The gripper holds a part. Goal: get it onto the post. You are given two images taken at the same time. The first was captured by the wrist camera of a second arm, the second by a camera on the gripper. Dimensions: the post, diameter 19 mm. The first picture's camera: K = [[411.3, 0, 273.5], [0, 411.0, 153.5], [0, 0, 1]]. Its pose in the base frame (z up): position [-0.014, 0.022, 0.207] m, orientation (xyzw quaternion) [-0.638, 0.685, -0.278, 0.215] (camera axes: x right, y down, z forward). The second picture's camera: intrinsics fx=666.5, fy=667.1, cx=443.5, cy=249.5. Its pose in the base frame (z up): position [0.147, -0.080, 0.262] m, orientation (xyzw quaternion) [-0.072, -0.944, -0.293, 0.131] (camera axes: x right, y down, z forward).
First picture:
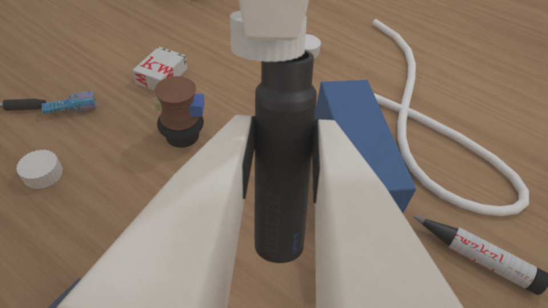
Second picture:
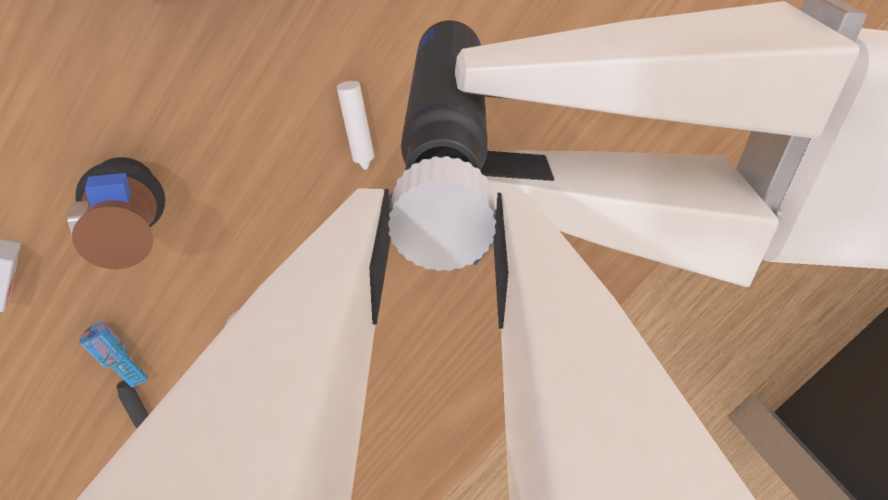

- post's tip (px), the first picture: (287, 54)
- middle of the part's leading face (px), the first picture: (267, 50)
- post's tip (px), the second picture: (442, 174)
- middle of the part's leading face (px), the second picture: (443, 202)
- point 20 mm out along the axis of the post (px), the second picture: (440, 216)
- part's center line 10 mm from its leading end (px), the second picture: (442, 223)
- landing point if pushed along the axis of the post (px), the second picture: (443, 199)
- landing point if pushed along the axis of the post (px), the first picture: (267, 54)
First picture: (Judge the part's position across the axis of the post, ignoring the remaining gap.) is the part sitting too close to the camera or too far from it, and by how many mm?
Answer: too close to the camera, 0.7 mm
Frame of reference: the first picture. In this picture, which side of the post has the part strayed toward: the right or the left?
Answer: It has strayed toward the left.
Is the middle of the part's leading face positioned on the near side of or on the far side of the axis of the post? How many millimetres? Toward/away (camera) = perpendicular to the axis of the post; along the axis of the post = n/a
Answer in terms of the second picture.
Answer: 7.2 mm to the far side
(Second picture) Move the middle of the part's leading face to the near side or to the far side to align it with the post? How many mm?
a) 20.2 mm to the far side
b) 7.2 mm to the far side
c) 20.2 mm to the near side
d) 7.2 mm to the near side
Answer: d
